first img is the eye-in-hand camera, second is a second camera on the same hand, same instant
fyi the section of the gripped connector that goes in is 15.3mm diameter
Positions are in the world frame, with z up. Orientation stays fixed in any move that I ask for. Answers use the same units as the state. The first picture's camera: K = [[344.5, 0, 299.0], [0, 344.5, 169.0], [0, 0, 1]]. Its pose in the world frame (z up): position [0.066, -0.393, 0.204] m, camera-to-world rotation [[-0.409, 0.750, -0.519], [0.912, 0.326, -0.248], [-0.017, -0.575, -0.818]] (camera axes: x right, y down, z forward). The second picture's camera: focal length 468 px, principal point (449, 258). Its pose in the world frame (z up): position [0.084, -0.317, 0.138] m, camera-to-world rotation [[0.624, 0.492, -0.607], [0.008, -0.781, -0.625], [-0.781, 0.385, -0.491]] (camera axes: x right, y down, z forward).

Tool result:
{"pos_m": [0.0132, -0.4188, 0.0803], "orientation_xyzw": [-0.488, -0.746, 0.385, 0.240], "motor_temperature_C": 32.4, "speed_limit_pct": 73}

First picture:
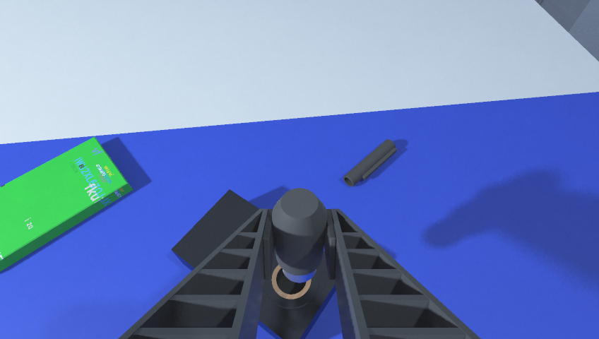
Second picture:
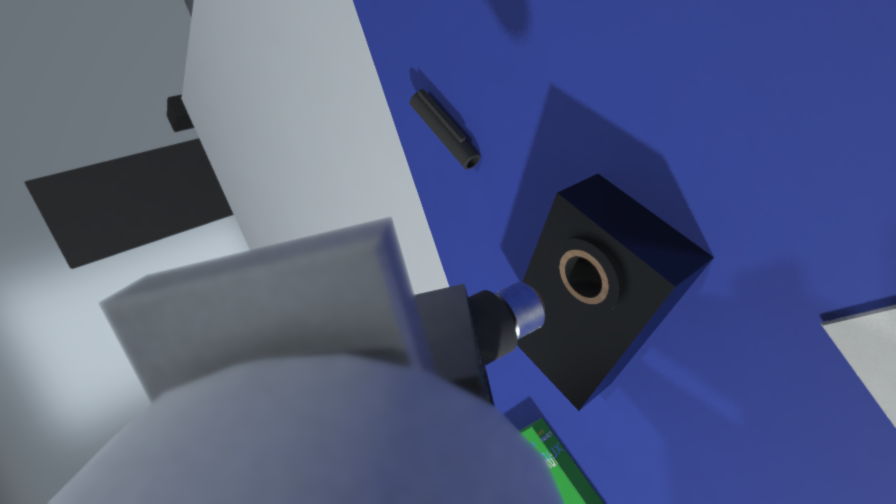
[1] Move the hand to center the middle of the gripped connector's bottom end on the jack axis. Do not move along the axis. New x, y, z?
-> [0.0114, -0.4247, 0.0803]
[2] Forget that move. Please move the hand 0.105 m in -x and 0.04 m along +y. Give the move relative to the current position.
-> [-0.1050, 0.0400, 0.0000]
